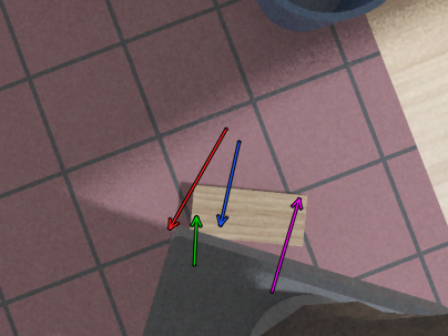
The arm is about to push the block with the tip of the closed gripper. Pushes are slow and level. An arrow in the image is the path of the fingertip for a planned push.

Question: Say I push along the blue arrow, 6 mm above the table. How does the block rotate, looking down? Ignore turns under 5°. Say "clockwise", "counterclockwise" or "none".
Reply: counterclockwise
